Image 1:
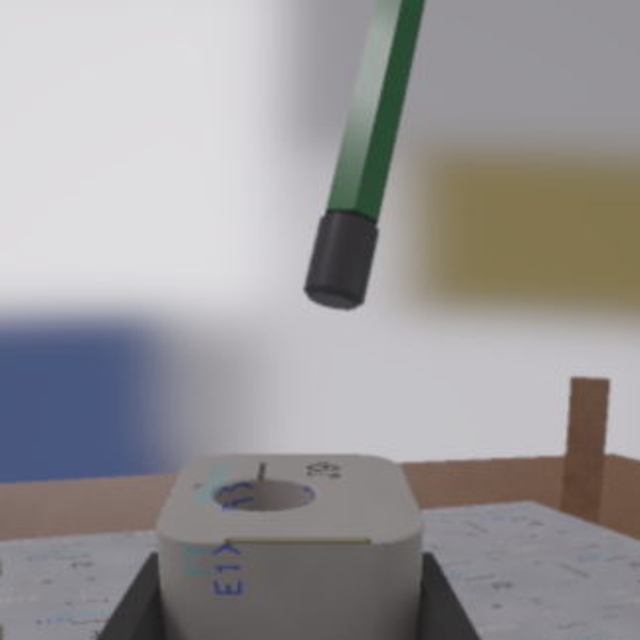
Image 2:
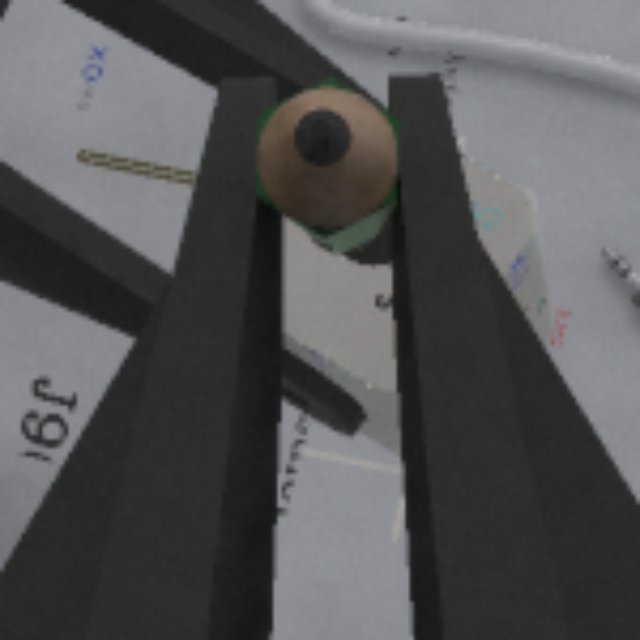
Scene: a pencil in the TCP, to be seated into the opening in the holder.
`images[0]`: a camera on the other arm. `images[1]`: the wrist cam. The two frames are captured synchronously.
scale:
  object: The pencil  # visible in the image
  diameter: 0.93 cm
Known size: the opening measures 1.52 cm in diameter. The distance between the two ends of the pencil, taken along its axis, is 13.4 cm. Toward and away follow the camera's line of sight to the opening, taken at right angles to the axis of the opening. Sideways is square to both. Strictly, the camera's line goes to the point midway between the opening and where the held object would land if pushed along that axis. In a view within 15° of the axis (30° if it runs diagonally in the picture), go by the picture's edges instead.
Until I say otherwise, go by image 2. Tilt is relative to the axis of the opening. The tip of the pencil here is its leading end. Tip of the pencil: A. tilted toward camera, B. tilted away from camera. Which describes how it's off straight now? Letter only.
B
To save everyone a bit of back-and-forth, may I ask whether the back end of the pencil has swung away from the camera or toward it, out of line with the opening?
Toward
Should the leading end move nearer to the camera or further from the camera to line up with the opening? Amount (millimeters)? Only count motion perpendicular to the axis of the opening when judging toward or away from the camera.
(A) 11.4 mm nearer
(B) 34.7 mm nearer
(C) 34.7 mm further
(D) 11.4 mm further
D
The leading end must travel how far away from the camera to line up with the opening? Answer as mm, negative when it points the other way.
11.4
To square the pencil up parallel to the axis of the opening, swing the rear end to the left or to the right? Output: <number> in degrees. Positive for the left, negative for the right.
1
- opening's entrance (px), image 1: [264, 492]
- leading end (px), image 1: [332, 302]
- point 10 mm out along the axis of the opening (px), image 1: [263, 426]
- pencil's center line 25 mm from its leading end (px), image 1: [365, 155]
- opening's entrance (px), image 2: [376, 215]
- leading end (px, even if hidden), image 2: [343, 218]
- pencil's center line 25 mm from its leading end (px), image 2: [341, 211]
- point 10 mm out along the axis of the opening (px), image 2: [364, 186]
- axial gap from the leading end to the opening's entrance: 27.2 mm
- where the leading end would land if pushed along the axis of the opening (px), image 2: [377, 294]
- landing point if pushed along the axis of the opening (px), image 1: [330, 478]
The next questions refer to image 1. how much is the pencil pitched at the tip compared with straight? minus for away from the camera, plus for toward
+20°
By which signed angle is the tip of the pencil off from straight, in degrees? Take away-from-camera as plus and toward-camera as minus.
-20°
